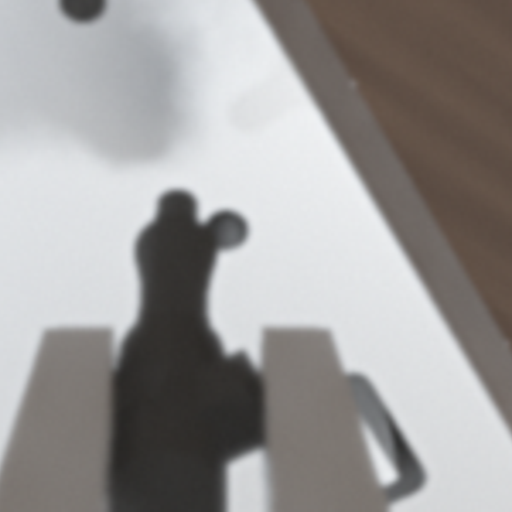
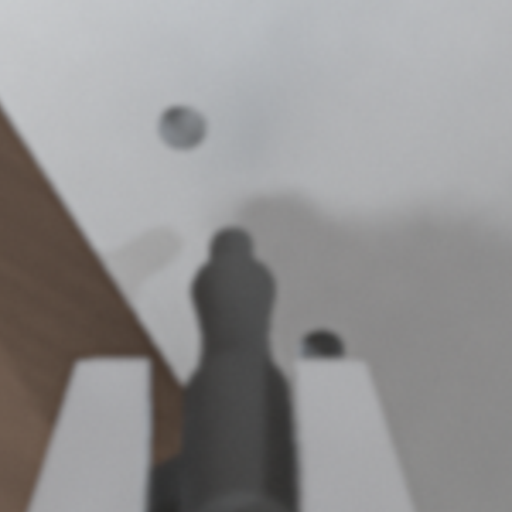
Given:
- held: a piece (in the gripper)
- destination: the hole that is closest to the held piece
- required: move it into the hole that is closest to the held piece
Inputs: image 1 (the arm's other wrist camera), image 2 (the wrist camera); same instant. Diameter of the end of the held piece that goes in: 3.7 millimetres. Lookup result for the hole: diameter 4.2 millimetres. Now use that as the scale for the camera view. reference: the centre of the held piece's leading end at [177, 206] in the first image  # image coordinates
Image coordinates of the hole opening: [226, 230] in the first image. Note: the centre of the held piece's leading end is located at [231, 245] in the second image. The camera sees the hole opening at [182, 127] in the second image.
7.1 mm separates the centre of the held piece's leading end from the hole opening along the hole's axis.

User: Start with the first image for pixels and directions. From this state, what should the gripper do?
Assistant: Shift the piece 4.0 mm right and 6.7 mm away from the camera. Then push it straight in.
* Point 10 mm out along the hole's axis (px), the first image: [228, 300]
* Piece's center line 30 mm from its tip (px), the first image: [168, 460]
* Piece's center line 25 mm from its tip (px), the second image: [239, 450]
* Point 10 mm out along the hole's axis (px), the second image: [179, 189]
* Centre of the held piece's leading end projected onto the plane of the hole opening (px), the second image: [231, 199]
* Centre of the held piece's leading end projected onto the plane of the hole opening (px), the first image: [178, 160]
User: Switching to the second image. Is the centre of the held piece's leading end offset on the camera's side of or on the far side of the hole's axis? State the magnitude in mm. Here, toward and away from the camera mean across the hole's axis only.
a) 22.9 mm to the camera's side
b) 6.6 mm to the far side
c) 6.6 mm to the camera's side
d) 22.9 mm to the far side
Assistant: b
